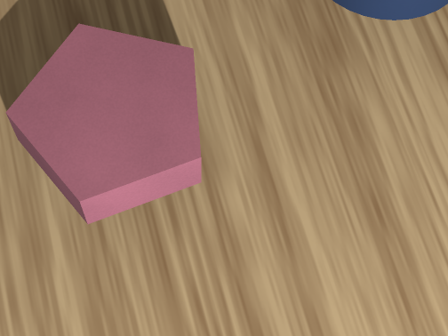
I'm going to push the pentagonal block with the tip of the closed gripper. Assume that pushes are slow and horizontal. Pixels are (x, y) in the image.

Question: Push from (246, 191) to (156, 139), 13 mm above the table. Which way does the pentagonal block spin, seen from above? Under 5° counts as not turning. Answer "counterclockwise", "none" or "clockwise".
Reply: none

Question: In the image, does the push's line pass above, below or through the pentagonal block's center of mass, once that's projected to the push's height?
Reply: Through it

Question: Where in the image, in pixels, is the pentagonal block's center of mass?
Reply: (114, 120)

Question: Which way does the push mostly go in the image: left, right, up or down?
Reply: left
